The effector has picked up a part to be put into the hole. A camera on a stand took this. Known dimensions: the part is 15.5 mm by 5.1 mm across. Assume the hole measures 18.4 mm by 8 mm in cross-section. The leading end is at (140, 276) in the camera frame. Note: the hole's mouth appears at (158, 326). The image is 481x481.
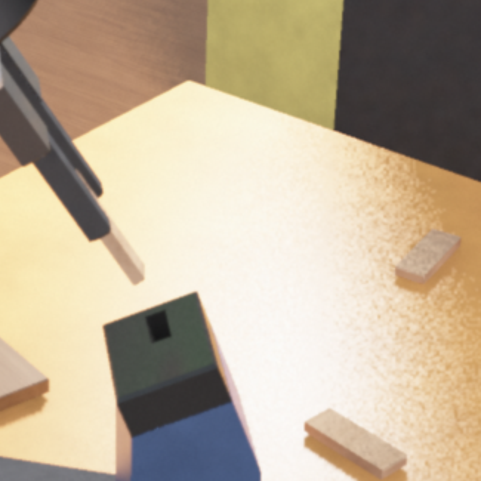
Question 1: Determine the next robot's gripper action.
Swing the part's rear end 12 degrees to the right and 16 degrees nearer to the camera, pivoting on its leading end. Shift the part 1.0 mm to the left. Then push it straight in.
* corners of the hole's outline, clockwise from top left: (144, 316), (165, 309), (171, 336), (150, 344)
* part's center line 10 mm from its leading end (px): (124, 254)
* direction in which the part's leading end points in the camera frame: [0.56, 0.78, 0.26]
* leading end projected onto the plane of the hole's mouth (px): (160, 324)
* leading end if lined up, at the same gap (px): (137, 278)
